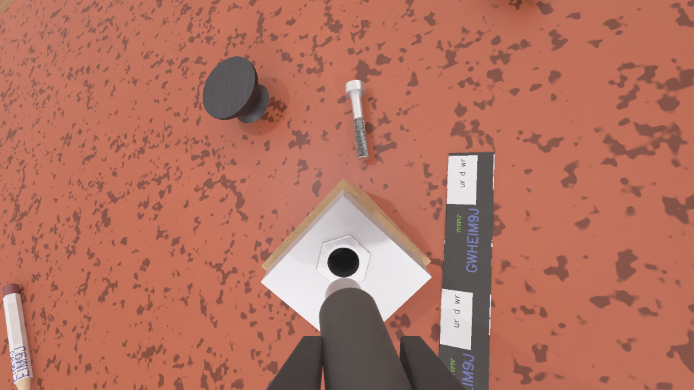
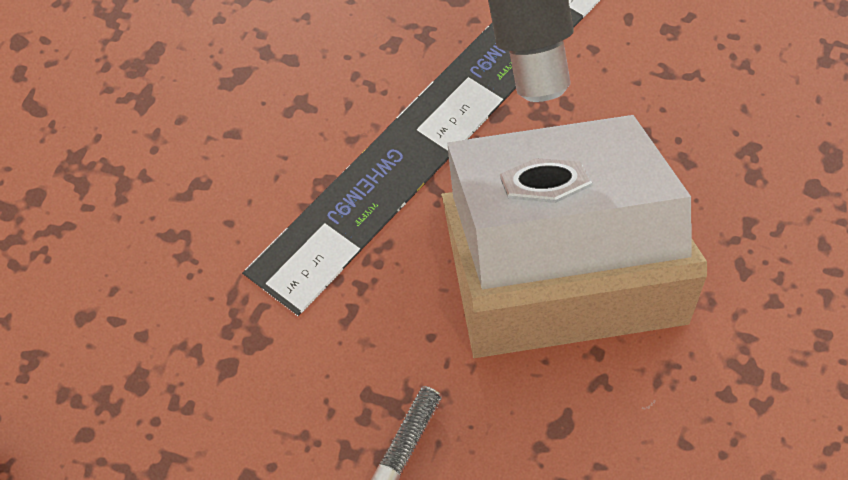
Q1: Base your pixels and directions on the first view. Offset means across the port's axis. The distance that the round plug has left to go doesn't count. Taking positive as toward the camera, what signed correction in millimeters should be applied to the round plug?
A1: +2 mm
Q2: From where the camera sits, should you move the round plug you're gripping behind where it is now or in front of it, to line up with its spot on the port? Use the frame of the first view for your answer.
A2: In front
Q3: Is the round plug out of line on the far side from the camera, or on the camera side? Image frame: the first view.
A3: On the far side from the camera, 2 mm.
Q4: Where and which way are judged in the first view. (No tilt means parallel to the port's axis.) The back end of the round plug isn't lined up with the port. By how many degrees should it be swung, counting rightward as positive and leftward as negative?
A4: -8°
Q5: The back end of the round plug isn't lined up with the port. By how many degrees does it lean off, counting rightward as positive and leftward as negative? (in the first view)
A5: +8°
